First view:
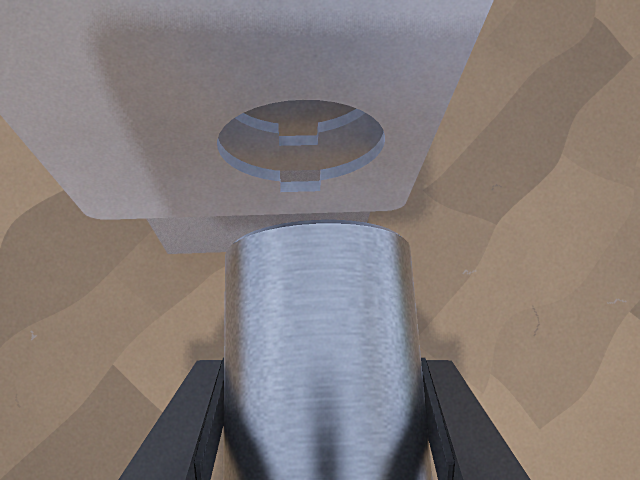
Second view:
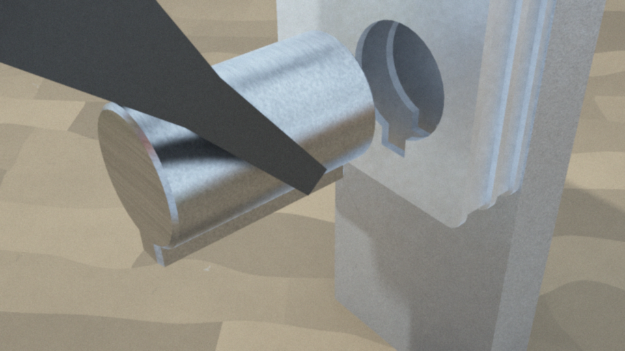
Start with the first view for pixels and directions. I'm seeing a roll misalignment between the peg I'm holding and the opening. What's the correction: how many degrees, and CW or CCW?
3° CW

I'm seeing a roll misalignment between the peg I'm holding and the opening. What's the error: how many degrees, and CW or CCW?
3° CCW

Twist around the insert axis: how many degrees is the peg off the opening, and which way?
3°, counterclockwise

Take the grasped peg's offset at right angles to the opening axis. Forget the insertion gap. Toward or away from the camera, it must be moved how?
Away from the camera

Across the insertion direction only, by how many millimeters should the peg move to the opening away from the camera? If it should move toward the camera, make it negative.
+6 mm

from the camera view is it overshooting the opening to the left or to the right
to the right

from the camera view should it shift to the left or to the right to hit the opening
to the left

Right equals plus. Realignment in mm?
-2 mm
